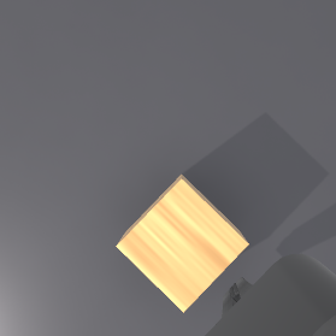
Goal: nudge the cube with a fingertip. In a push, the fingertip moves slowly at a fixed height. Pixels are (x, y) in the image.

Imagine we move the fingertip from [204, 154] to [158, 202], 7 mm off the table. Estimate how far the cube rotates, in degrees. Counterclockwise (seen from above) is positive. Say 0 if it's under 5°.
40
